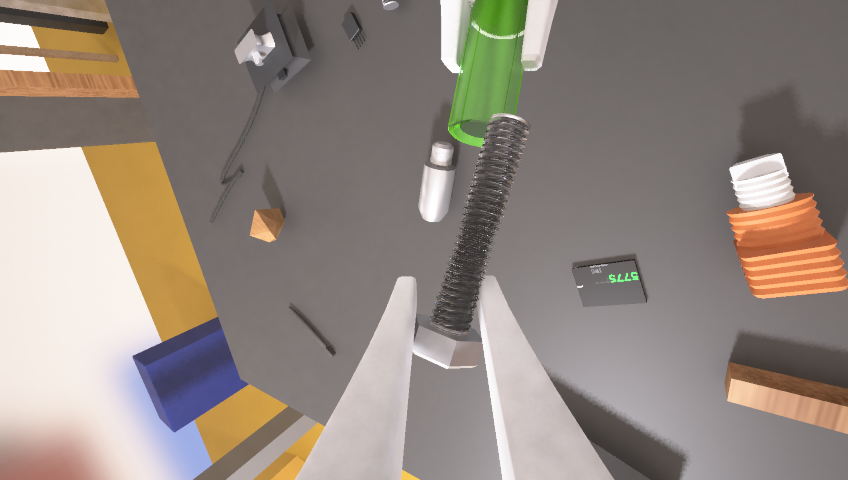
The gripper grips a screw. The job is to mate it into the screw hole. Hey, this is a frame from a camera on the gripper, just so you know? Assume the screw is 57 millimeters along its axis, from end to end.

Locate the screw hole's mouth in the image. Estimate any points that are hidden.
[479, 134]
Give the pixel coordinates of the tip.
[510, 121]
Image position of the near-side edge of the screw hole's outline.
[479, 125]
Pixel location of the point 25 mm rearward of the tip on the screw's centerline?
[479, 224]
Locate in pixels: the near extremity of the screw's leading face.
[512, 113]
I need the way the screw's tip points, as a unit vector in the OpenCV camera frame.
[0.29, -0.96, -0.01]
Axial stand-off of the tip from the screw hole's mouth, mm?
0.9 mm
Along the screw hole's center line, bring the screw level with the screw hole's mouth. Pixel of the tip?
[511, 118]
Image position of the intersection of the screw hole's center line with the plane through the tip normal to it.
[478, 137]
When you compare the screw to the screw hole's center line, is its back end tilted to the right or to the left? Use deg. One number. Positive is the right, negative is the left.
-6
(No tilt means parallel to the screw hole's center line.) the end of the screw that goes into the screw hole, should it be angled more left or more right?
left
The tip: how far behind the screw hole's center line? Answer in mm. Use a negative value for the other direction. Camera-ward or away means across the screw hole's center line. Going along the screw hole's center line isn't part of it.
-11.4
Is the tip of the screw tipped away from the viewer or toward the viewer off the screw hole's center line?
Toward
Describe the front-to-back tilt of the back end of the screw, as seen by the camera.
Leaning away from the camera
